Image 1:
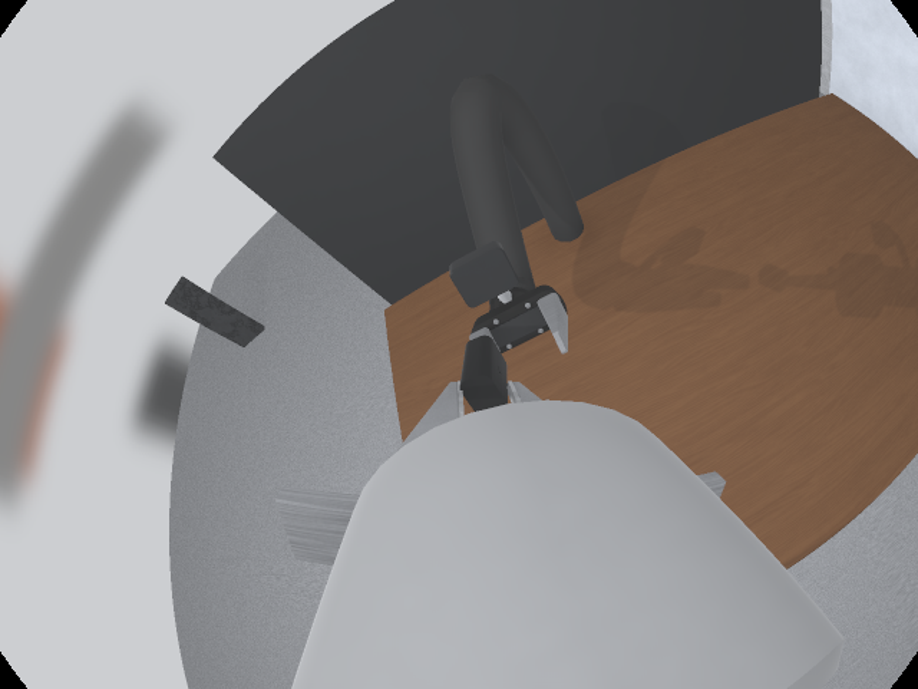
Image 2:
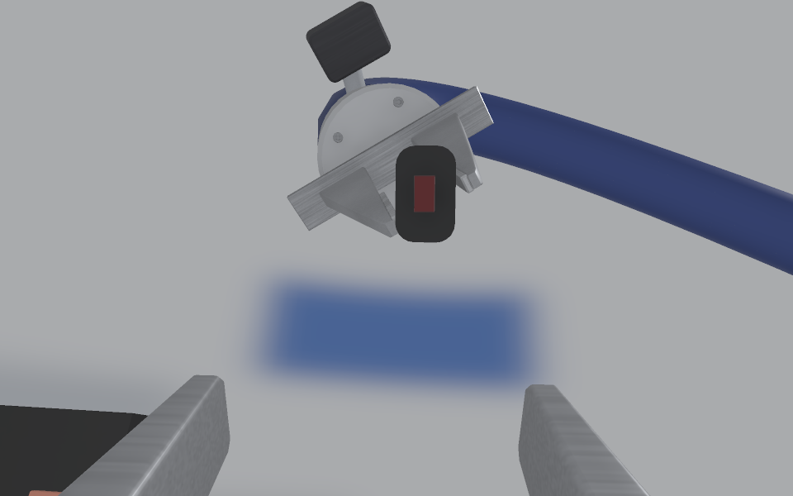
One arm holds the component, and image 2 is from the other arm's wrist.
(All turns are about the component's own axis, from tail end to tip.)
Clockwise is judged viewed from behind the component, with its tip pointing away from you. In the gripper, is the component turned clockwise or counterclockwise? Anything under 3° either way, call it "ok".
Counterclockwise
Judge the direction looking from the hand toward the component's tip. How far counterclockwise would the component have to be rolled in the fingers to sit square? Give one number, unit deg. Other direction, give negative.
-31
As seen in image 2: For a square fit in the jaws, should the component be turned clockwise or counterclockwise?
Counterclockwise
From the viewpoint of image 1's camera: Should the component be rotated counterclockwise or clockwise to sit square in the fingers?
Clockwise
